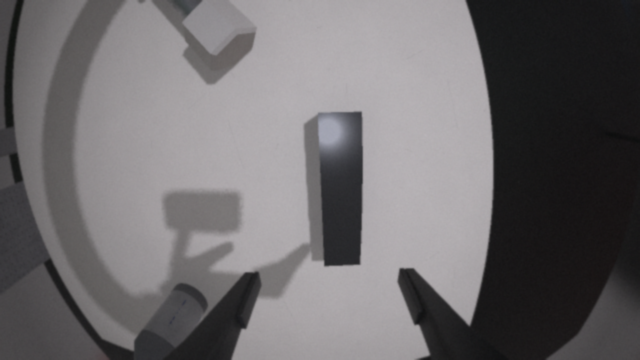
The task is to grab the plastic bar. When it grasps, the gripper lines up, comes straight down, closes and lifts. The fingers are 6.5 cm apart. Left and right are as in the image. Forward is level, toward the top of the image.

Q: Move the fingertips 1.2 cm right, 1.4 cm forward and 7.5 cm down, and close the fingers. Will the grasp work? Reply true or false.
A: false

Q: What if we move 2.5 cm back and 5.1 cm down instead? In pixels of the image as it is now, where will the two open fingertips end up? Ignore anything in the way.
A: [281, 260] and [373, 258]

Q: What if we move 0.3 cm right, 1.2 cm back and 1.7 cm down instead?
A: [274, 275] and [391, 272]
